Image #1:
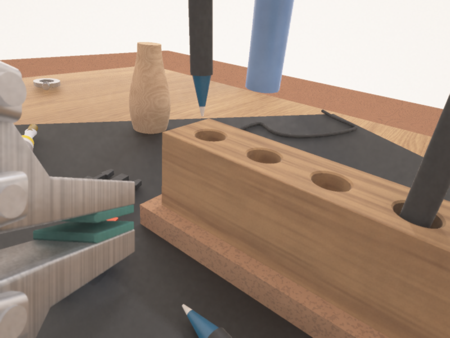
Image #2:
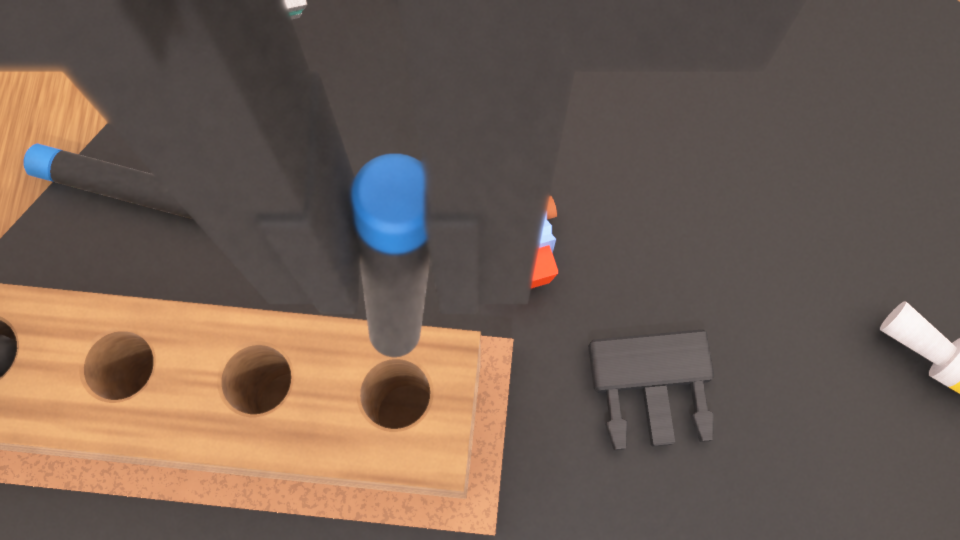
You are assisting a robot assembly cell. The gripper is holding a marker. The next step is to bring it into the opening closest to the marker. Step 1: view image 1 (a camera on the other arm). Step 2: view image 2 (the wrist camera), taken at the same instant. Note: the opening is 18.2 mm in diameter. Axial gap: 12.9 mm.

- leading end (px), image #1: (202,116)
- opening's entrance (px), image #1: (210,134)
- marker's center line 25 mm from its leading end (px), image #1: (201,67)
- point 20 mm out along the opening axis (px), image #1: (213,100)
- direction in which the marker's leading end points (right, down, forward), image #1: [-0.01, 0.91, 0.42]
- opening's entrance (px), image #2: (394,393)
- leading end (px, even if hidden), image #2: (394,351)
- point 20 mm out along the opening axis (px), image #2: (387,380)
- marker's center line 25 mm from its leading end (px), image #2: (394,328)
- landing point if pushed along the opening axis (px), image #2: (399,361)
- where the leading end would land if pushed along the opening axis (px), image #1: (200,138)
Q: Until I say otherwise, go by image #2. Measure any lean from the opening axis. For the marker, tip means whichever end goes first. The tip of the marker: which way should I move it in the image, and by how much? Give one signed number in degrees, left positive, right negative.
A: -5°
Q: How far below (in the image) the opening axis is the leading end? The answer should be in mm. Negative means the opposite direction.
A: -8.3
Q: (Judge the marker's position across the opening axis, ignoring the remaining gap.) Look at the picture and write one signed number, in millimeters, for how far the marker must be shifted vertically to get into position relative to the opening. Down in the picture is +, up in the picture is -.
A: +8.3 mm
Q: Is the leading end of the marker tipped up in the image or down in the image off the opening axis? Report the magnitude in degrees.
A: 0 degrees
